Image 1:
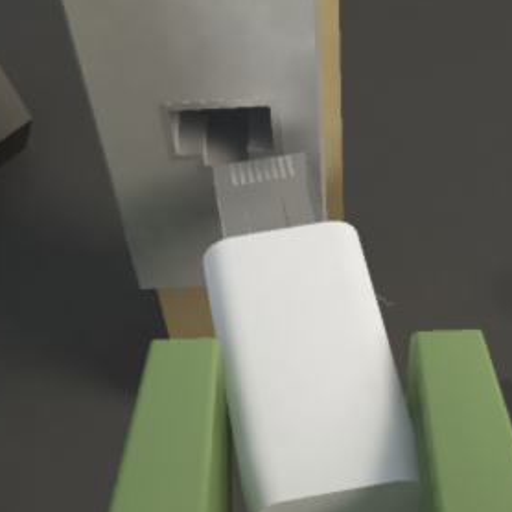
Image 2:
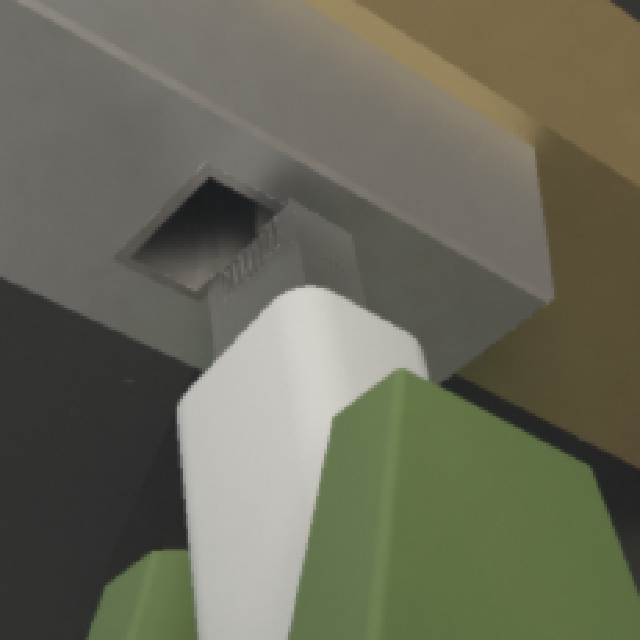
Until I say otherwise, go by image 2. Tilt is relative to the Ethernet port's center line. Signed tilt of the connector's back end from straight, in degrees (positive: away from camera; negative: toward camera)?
-7.9°
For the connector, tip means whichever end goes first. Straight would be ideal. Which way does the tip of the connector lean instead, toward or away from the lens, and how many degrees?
Away from the lens, 7.9°
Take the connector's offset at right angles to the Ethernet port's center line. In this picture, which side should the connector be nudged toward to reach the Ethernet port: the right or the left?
It should be nudged toward the left.
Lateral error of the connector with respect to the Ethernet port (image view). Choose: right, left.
Right
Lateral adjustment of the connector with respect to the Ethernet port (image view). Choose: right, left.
Left
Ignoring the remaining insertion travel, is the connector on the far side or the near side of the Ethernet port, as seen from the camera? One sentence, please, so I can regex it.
It is on the near side.
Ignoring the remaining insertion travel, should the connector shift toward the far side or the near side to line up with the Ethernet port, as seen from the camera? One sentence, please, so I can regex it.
It should shift toward the far side.
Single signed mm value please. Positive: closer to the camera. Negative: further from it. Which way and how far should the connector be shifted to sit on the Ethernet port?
-0.6
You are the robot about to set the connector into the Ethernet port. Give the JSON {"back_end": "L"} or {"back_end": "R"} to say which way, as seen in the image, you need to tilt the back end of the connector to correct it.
{"back_end": "L"}
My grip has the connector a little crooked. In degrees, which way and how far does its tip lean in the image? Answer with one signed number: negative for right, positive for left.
5.5°
